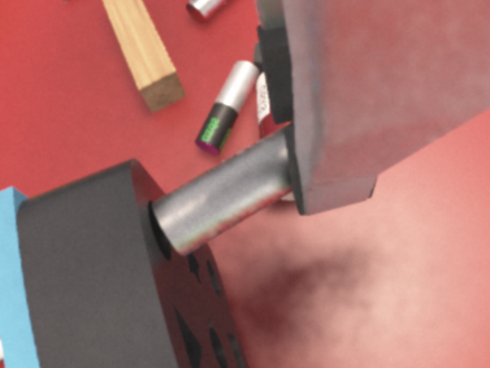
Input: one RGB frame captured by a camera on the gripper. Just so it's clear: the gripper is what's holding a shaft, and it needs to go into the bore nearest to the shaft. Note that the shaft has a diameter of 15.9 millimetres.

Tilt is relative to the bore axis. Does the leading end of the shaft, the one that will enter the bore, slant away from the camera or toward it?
toward
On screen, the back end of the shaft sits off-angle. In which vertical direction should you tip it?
Down
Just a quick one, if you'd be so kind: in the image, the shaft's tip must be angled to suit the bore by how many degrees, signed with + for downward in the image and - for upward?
-12°
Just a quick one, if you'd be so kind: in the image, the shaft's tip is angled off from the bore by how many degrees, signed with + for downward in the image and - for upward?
+12°
